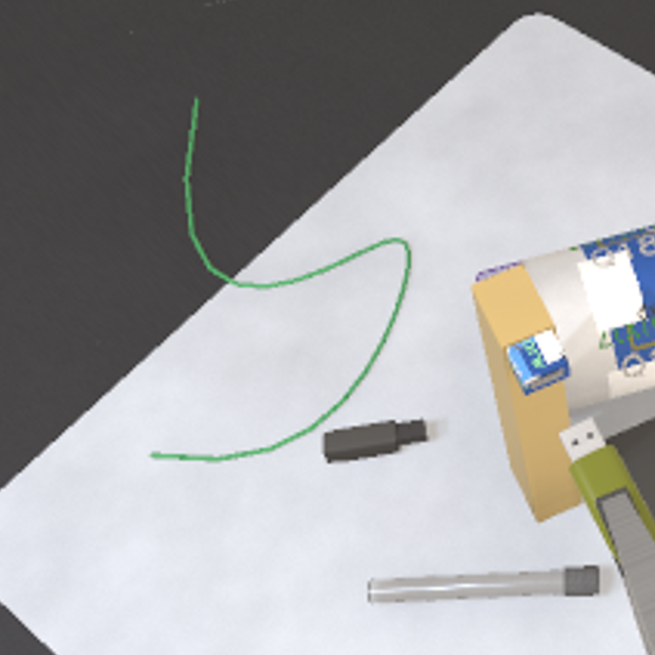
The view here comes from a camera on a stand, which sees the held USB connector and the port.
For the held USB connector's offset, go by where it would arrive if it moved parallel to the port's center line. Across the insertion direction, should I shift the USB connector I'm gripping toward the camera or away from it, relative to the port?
I should shift it away from the camera.
